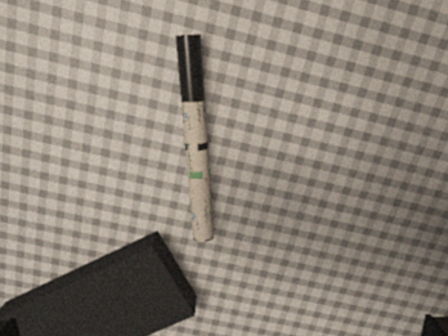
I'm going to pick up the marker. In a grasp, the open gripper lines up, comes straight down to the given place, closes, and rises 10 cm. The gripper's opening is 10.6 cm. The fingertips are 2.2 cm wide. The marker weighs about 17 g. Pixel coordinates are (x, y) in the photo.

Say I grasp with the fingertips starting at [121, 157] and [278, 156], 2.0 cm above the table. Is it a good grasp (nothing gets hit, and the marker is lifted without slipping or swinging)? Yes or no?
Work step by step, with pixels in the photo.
Way in: clear.
Between the pads: nothing. They close 0.4 cm short of it.
Answer: No
